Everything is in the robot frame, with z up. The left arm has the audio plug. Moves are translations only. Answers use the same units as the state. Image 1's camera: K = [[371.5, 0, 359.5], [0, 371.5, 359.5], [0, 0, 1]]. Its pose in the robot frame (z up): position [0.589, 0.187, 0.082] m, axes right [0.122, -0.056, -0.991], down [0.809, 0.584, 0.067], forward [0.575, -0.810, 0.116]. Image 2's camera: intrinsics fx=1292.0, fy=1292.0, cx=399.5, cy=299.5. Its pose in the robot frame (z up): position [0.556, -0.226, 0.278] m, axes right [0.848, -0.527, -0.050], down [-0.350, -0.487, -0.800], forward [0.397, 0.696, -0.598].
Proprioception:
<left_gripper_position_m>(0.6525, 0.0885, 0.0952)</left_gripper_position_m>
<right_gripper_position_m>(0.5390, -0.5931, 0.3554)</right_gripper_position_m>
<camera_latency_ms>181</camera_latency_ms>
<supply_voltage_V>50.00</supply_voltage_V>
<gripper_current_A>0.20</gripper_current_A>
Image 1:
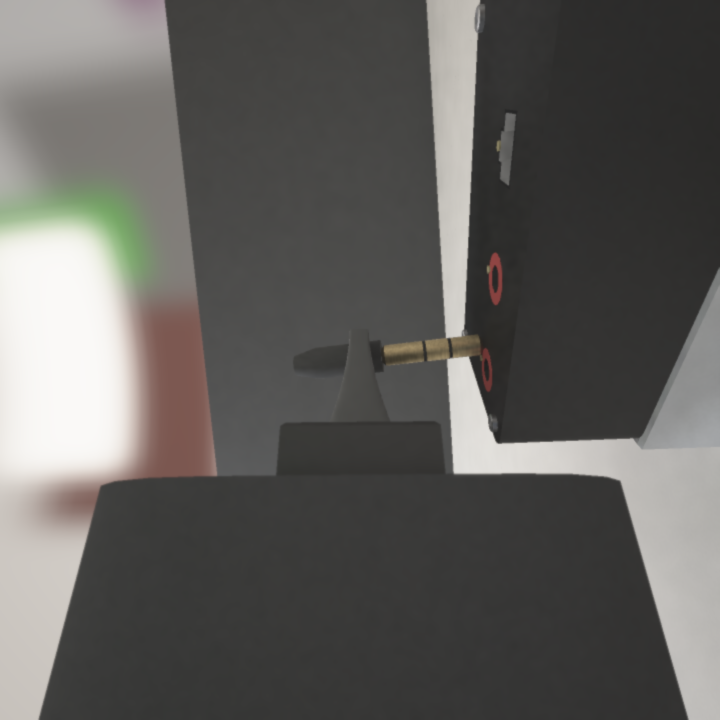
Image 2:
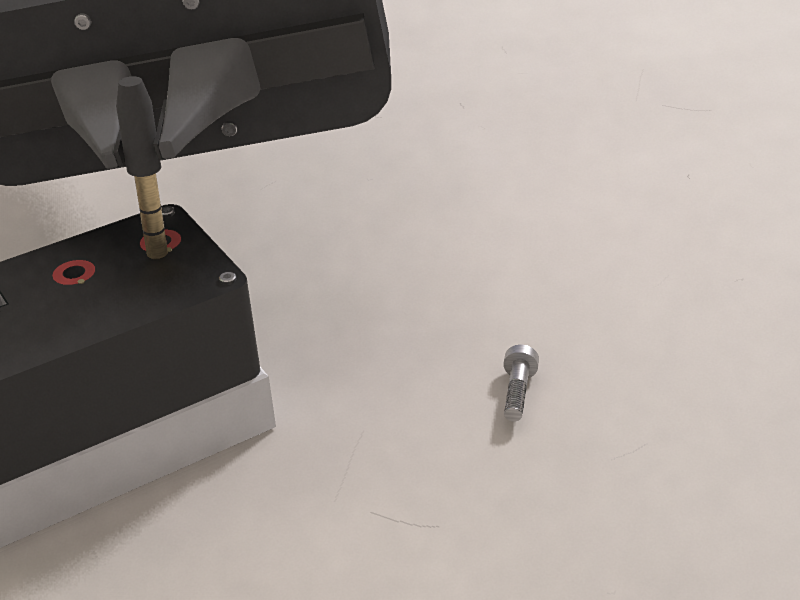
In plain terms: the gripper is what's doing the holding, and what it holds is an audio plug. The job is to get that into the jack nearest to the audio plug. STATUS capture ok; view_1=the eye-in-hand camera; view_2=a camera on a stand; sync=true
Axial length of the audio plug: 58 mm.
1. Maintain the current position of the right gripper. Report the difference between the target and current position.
(0.0000, 0.0000, 0.0000)
